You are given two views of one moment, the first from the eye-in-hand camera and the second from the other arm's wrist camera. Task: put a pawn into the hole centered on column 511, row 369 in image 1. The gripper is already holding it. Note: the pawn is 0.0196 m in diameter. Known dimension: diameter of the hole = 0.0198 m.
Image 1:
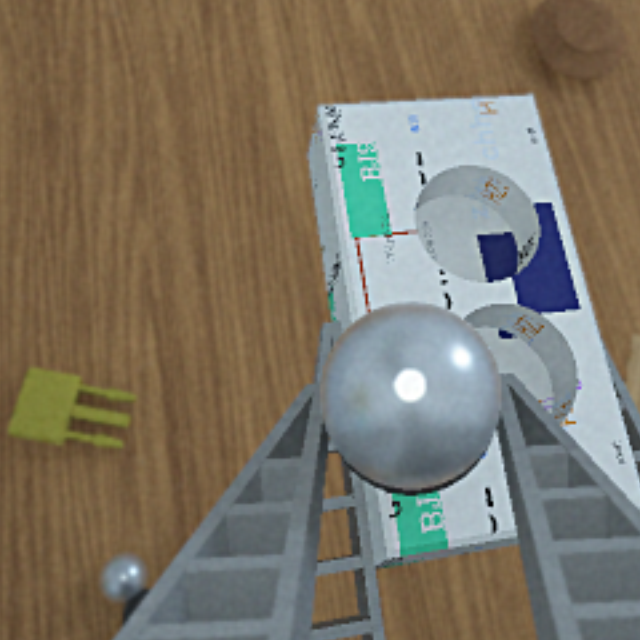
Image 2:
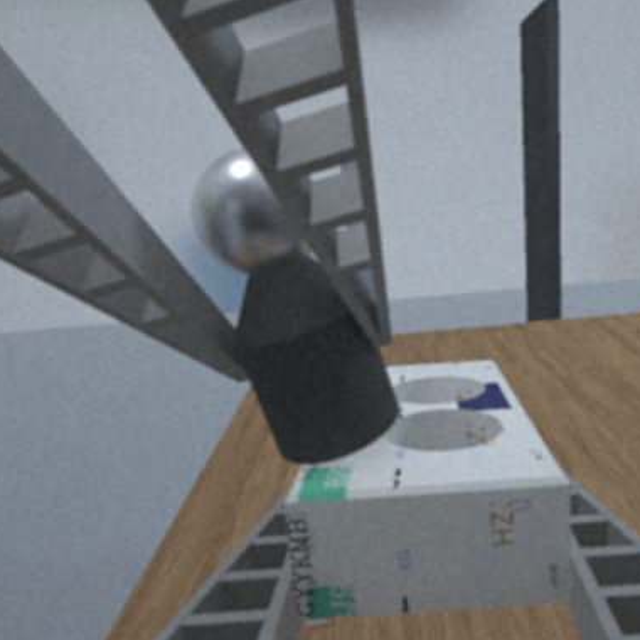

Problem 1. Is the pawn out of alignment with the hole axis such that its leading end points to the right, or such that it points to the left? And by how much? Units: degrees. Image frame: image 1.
11 degrees right
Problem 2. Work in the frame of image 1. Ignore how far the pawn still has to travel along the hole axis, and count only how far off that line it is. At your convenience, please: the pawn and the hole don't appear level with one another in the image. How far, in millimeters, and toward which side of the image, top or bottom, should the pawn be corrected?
Toward the top, 7.5 mm
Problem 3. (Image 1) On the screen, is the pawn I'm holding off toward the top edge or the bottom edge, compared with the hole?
bottom
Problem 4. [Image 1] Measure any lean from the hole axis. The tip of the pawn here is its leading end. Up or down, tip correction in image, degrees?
Down 10°
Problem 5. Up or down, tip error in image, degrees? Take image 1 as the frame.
Up 10°
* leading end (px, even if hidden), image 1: (411, 413)
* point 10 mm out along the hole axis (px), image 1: (533, 348)
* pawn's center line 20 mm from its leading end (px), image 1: (411, 403)
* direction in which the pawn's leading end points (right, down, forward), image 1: [0.02, 0.32, 0.95]
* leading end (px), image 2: (340, 429)
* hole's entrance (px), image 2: (442, 428)
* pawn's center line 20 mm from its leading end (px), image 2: (296, 311)
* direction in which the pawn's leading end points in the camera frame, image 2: [0.28, 0.91, 0.30]
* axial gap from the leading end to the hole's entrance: 2.6 mm
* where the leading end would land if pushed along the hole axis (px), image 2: (342, 445)
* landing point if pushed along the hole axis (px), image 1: (408, 418)
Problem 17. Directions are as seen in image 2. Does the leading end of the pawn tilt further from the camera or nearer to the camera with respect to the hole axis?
further
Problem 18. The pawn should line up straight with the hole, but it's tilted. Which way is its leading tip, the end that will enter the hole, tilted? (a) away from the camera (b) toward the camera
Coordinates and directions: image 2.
a
